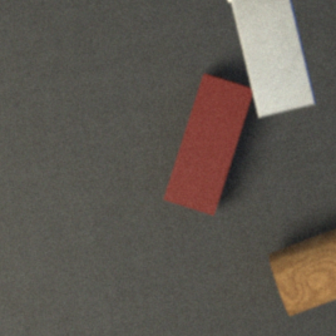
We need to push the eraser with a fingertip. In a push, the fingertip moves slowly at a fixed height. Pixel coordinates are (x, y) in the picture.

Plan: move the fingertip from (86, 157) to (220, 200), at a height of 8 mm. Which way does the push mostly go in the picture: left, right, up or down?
right

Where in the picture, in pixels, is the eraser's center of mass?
(209, 142)

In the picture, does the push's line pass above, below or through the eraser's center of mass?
Below it

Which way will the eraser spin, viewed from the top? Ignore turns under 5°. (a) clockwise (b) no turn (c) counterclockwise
c
